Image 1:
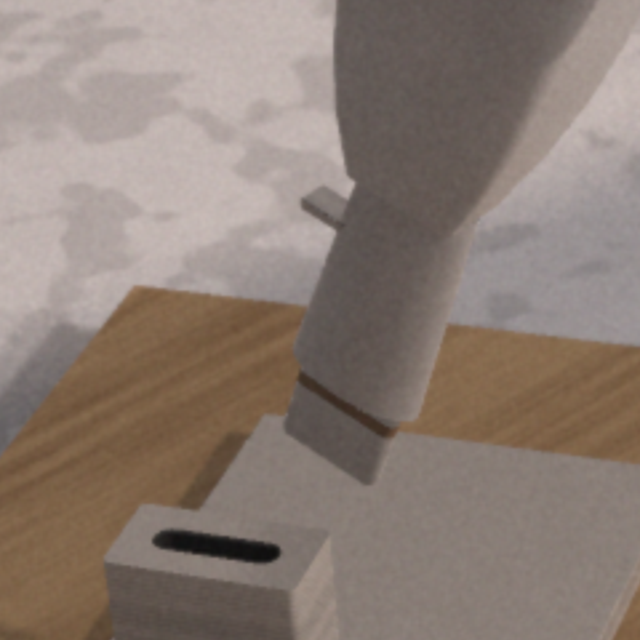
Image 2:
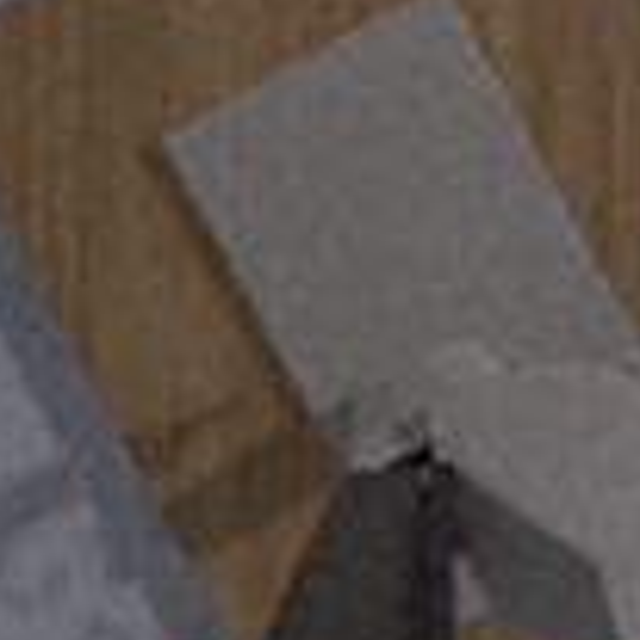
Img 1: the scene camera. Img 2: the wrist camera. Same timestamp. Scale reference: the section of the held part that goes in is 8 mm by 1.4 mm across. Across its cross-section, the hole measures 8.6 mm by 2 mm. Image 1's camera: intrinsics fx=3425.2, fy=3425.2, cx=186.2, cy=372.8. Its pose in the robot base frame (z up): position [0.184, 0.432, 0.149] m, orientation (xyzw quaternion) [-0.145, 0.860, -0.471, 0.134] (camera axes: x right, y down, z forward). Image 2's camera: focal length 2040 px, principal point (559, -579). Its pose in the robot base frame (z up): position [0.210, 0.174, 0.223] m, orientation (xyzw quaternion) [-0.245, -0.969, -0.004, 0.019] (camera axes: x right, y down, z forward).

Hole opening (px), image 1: (216, 546)
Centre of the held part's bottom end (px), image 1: (329, 454)
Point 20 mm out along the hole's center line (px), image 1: (187, 285)
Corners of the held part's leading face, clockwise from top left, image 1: (278, 428), (290, 420), (381, 480), (370, 489)
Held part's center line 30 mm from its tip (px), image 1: (454, 93)
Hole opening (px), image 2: (425, 456)
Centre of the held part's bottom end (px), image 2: (419, 356)
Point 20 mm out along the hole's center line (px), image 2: (420, 569)
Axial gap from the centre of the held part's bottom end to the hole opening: 1.8 mm
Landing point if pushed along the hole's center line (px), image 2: (420, 348)
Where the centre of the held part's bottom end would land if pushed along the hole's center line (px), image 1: (331, 476)

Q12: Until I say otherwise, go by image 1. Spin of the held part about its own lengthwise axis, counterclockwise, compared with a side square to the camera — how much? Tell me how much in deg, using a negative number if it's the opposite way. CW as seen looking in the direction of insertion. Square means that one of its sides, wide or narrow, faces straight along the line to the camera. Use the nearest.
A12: -23

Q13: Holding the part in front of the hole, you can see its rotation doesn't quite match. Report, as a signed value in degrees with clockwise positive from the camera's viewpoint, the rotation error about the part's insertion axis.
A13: +14 degrees

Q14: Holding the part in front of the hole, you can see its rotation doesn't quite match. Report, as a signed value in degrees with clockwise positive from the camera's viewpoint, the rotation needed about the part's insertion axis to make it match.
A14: -14 degrees

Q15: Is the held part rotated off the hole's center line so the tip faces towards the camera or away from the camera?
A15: Away

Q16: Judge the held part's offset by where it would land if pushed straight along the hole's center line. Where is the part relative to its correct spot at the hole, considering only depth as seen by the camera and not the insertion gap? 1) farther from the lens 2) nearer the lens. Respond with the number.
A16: 1

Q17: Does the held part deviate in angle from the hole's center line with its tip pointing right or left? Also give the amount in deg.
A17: Left, 19°

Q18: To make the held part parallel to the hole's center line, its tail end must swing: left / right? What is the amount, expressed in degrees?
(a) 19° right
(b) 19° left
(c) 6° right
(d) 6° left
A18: b

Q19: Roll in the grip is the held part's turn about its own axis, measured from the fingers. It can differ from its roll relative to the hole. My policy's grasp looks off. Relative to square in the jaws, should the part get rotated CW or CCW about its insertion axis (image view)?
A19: CW

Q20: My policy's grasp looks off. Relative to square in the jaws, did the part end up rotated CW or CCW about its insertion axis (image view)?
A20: CCW

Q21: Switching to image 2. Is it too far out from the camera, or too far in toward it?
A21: Too far in toward the camera, 10.7 mm.
